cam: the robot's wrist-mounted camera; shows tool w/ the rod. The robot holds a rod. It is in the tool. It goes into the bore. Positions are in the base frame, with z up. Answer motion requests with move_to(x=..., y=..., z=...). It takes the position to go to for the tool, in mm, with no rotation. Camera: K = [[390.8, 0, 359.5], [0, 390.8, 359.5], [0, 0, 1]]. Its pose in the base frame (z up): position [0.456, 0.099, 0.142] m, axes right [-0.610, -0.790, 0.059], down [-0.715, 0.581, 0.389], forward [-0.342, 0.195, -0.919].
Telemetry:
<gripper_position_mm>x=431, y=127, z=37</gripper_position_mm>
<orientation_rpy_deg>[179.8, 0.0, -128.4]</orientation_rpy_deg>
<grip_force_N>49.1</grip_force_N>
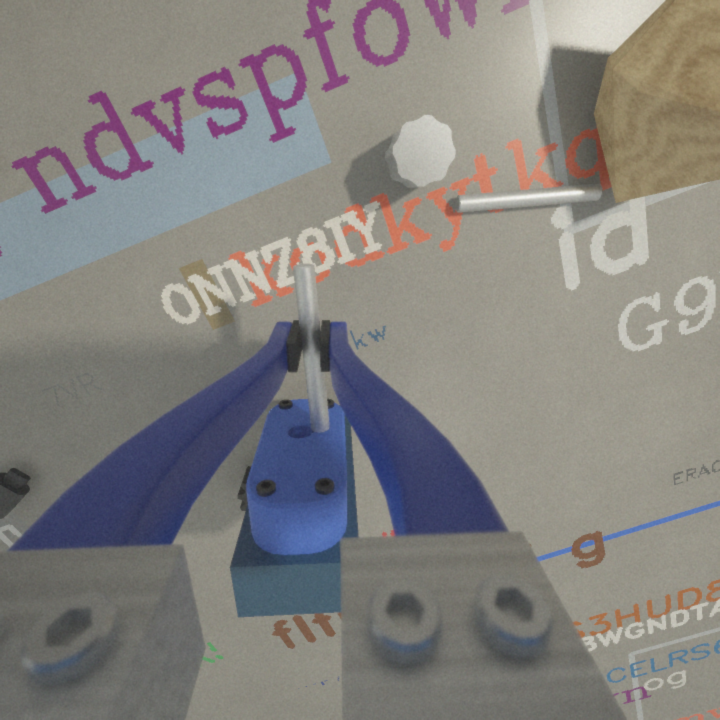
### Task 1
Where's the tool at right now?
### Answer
x=431, y=127, z=37
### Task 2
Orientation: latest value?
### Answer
[179.8, 0.0, -128.4]
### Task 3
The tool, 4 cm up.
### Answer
move_to(x=431, y=127, z=77)
